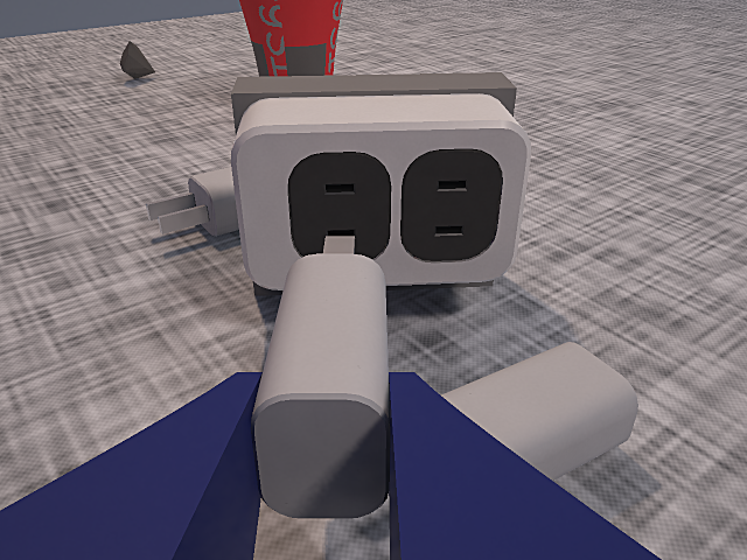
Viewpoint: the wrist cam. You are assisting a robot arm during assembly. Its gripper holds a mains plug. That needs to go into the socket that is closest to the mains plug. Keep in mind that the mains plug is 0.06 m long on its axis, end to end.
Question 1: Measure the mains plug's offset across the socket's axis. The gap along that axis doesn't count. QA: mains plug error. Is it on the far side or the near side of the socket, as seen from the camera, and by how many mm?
Far side, 1.6 mm
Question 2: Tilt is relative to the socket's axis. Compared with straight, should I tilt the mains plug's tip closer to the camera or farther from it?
Closer to the camera.
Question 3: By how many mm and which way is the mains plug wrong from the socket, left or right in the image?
0.8 mm left
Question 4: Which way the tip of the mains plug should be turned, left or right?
It should be turned to the left.
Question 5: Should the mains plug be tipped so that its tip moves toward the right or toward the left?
Its tip should move toward the left.
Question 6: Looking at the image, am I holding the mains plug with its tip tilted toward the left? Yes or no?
No
